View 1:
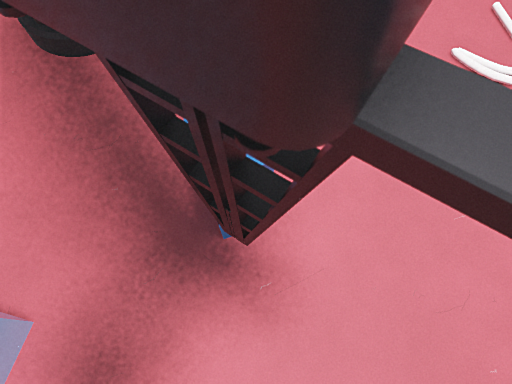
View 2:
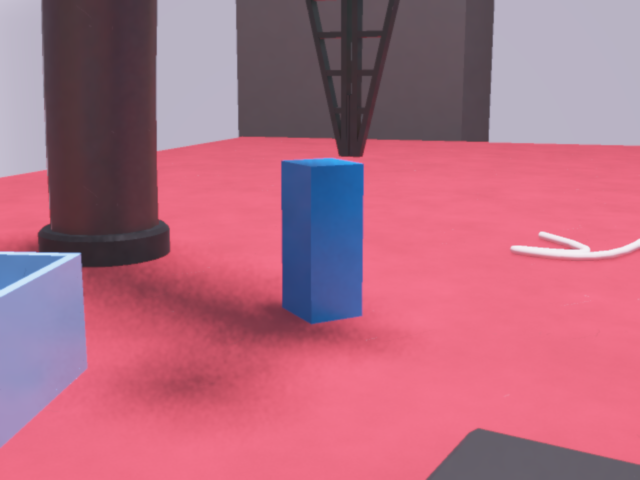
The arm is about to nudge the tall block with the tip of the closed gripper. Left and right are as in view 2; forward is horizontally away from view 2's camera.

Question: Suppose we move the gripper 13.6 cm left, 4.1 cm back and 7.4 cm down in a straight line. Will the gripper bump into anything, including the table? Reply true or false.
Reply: true
